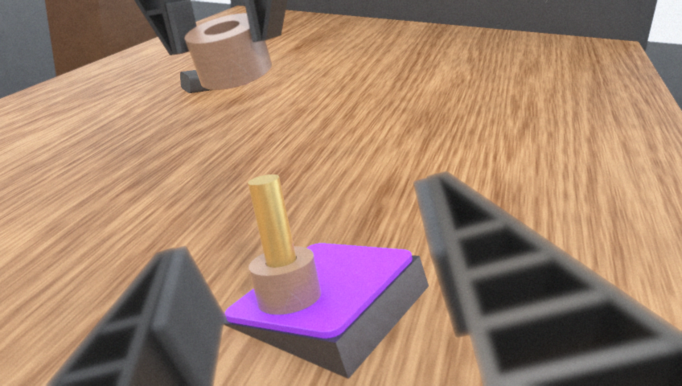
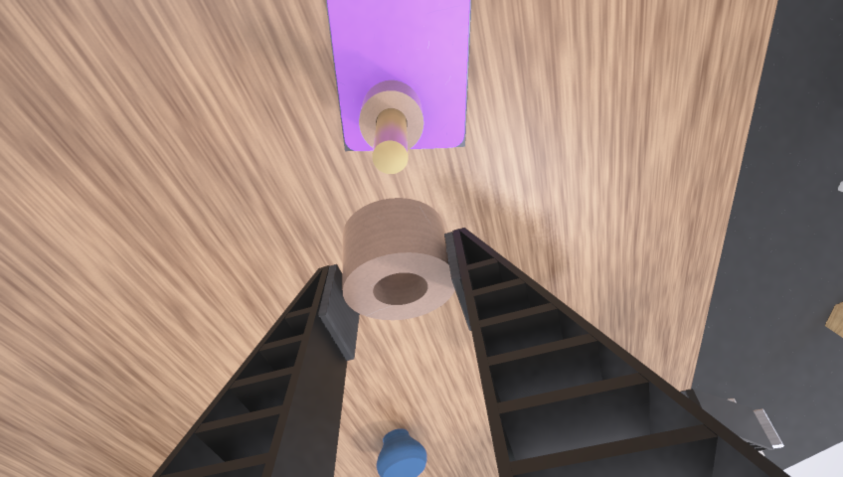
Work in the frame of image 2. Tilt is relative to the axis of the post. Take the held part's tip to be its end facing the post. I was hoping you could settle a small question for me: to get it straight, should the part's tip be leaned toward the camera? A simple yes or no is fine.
No
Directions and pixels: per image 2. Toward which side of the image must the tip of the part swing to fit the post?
Right
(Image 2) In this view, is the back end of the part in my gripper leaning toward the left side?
No
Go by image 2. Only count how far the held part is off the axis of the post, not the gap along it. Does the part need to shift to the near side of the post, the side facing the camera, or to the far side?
near
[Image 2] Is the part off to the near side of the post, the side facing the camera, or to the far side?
far
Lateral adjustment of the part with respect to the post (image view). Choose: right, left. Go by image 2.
Left
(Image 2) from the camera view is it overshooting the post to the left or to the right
to the right
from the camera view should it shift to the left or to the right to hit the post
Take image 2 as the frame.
to the left
